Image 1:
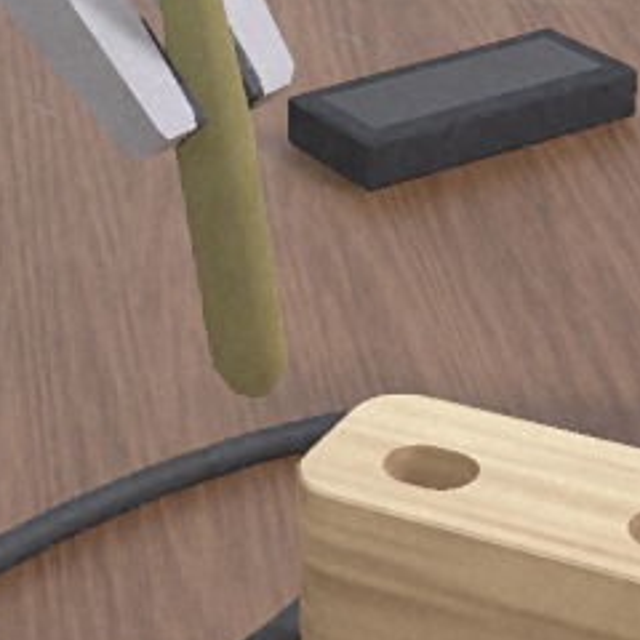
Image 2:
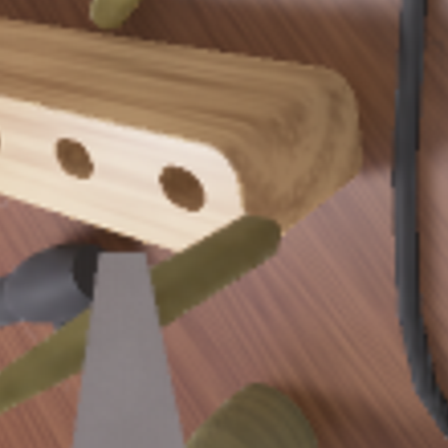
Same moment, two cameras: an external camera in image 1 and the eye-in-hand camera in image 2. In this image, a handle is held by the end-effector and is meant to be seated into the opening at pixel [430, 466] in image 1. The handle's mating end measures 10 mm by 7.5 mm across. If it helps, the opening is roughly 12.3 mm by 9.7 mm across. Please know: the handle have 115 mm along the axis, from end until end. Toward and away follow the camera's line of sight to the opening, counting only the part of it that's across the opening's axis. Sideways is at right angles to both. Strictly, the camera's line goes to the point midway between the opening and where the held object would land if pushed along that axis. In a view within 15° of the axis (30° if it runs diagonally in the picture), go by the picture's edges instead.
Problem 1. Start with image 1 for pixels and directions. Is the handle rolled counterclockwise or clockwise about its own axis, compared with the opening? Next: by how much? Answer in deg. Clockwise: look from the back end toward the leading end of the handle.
Clockwise, 0.1°
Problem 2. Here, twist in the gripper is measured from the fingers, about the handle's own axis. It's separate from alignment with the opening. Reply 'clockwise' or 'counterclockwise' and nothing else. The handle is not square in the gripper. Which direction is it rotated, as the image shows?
counterclockwise
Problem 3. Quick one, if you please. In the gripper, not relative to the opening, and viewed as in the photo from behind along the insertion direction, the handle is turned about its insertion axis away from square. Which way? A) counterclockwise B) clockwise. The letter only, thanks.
A
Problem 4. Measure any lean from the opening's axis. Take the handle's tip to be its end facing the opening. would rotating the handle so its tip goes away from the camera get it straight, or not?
no
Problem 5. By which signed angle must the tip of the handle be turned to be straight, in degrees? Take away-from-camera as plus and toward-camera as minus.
-5.4°
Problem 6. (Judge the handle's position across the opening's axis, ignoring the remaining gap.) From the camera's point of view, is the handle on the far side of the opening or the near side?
The far side
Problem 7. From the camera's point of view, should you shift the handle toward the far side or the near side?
The near side
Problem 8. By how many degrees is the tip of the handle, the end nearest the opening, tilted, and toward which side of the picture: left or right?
5.8° to the right
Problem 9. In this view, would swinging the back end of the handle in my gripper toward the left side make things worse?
Yes
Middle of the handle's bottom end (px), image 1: (253, 386)
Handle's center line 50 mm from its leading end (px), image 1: (197, 35)
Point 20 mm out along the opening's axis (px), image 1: (431, 323)
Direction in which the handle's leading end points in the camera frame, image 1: [0.16, 0.82, 0.55]
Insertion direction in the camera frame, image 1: [0.06, 0.88, 0.48]
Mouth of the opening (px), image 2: (182, 188)
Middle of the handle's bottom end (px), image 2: (268, 229)
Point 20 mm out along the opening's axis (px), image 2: (115, 233)
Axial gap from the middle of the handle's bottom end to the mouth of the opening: 5 mm
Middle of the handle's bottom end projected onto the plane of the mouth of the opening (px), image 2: (283, 217)
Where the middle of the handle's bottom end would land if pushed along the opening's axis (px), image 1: (254, 419)
